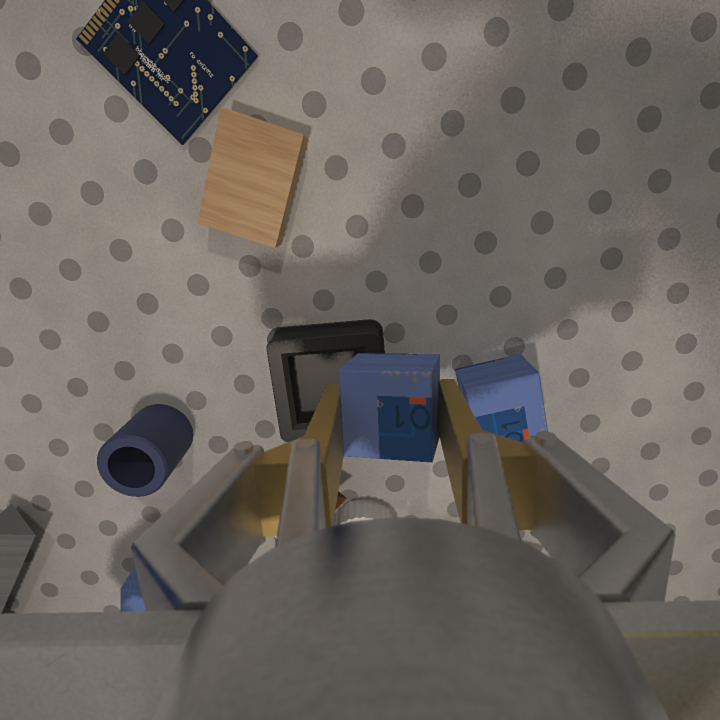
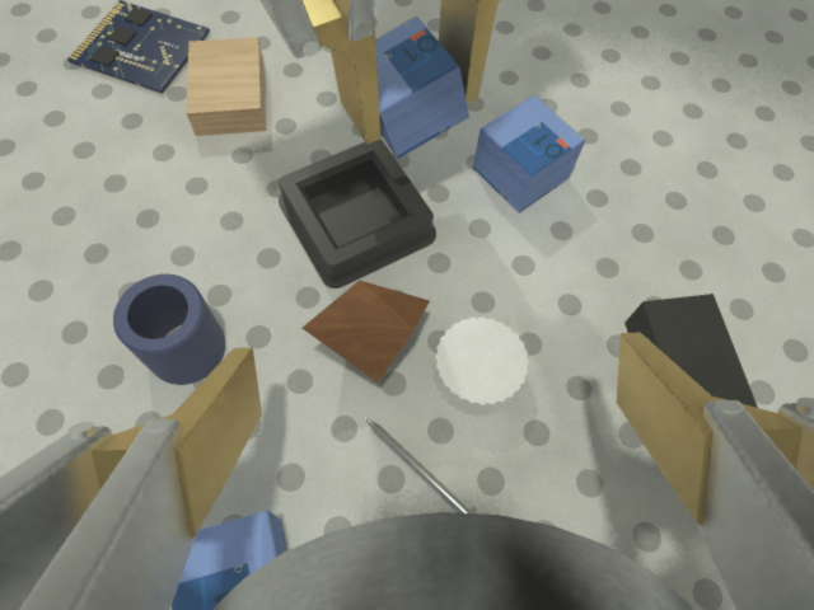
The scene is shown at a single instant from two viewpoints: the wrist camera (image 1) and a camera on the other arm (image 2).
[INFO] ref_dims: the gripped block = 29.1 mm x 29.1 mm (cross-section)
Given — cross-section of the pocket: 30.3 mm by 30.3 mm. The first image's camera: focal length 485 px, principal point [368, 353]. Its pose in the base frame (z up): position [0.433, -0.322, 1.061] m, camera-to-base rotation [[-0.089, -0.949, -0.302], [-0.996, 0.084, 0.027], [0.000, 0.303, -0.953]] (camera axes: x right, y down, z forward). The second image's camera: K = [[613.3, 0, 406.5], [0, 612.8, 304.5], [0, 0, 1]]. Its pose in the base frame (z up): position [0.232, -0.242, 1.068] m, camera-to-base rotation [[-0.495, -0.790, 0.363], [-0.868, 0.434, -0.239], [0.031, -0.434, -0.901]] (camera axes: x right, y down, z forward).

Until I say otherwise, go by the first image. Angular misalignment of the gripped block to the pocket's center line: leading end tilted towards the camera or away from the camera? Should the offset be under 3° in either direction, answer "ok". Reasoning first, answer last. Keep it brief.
Leading end at [399, 392]
20 mm back along its center line: [388, 411]
If it were straight, that would be at [403, 416]
The difference has a component of 3.9 px towards the camera
At about 2.86 px/mm, that's 3.9 / 2.86 = 1.4 mm
Its back end leans asin(1.4 / 20) = 4° that way, so its leading end points away from the camera
=> Away

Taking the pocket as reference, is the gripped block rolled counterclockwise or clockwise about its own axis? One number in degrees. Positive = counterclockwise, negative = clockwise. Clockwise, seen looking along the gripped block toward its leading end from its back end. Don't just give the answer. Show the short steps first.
Across its leading end, its midline runs from [362, 391] to [438, 394]
Matched to the pocket, that would run from [362, 392] to [438, 392]
So it's rolled about 2° clockwise
=> -2

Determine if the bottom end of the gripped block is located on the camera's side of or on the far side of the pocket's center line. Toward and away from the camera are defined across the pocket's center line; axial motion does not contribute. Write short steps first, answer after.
The first image: leading end at [399, 392], pocket at [327, 389]
The second image: leading end at [414, 113], pocket at [355, 198]
Let g be the gap along the axis, d the offset away from the first image's camera, and s the offset to the right in the first image
s ≈ 27.6 mm
In the first image it looks -4.1 mm out along the axis: 0.38 g + 0.91 d - 0.17 s = -4.1
In the second image it looks 28.7 mm out along the axis: 0.58 g - 0.78 d + 0.23 s = 28.7
Solving: g = 25.2 mm, d = -9.9 mm
=> Camera's side

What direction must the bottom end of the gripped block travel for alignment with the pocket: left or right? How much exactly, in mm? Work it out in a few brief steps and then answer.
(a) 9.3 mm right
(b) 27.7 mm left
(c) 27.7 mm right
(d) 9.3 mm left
Leading end at [399, 392], pocket at [327, 389]
Gap along the axis ≈ 24.9 mm
Pushed straight in, it lands at [395, 369]
Its miss has a component of 67.2 px right
Scale that way ≈ 2.43 px/mm
Offset = 67.2 / 2.43 = 27.7 mm
=> b
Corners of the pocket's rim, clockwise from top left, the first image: [286, 358], [361, 351], [367, 419], [296, 425]
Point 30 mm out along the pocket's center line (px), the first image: [321, 421]
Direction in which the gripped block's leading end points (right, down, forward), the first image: [0.24, -0.22, 0.95]
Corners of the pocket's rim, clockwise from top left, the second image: [302, 184], [371, 155], [409, 211], [337, 244]
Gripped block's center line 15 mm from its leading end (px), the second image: [405, 83]
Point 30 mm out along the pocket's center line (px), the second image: [351, 145]
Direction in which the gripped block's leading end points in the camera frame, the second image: [0.22, 0.40, 0.89]
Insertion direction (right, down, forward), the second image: [-0.03, 0.43, 0.90]
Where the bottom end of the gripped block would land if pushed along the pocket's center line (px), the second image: [412, 158]

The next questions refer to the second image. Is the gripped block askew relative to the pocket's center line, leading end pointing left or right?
Right

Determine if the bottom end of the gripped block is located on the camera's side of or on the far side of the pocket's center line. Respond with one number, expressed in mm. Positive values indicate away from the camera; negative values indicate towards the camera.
19.3
